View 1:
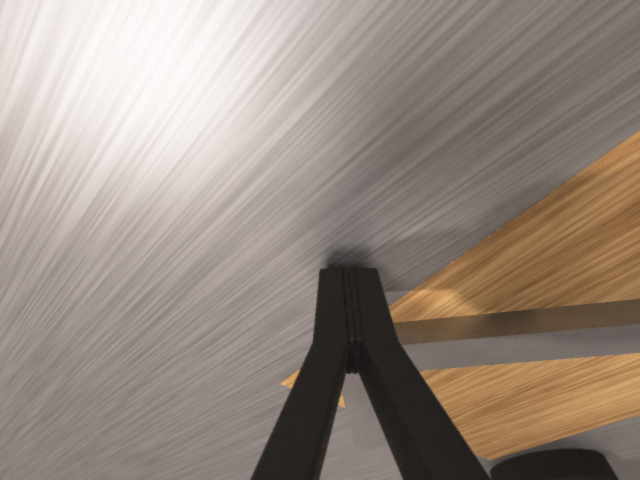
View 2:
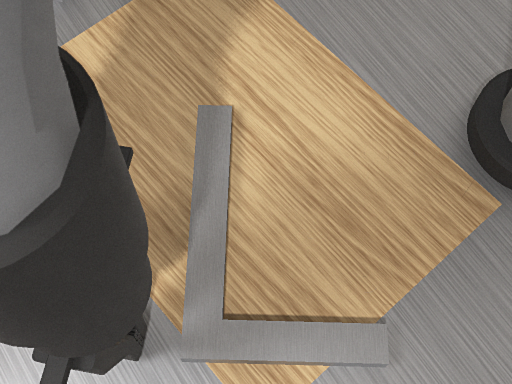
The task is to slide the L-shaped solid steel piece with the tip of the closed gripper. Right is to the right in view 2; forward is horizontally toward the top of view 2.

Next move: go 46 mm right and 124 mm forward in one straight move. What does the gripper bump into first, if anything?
The L-shaped solid steel piece
